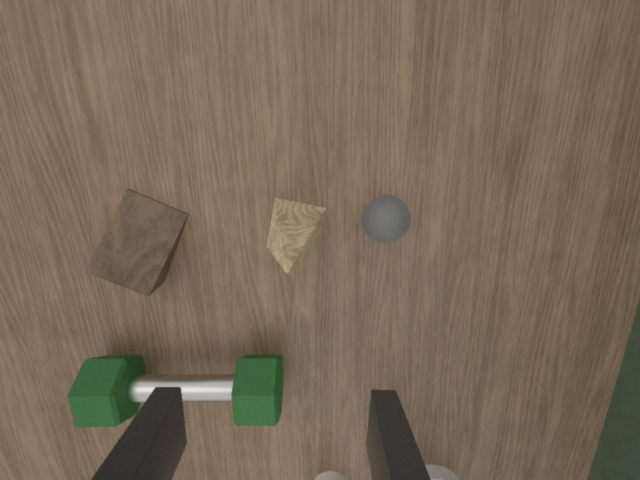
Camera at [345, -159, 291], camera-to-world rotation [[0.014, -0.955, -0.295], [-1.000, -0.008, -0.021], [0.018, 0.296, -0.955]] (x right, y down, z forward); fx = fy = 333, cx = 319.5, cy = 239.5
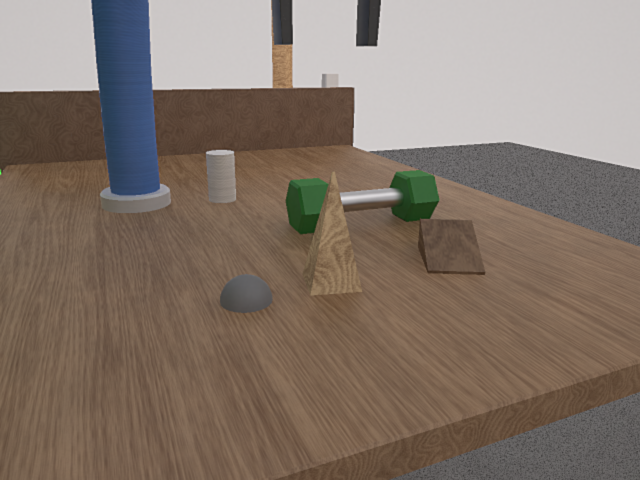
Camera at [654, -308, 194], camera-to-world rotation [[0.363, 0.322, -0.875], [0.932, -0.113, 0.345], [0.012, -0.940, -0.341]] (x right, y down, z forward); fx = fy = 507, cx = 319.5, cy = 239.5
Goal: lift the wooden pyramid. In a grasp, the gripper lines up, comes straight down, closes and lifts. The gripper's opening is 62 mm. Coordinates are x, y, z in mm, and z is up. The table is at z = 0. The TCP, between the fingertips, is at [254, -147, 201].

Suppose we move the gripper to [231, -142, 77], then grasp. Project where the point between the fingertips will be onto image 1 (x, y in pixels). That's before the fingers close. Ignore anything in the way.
[289, 303]

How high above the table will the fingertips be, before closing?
77 mm

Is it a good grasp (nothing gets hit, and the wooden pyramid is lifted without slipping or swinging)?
No
